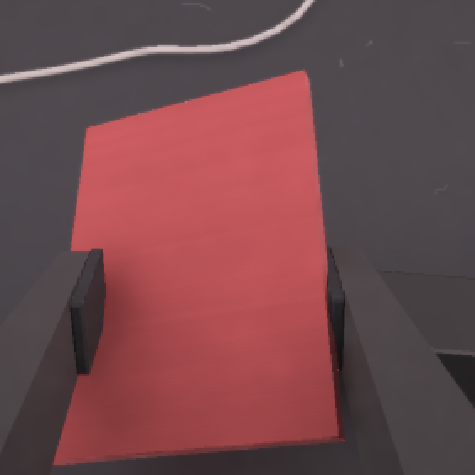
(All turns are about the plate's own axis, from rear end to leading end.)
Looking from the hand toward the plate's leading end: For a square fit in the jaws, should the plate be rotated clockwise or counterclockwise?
Clockwise
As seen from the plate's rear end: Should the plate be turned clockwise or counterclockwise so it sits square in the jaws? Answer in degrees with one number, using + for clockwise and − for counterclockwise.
22
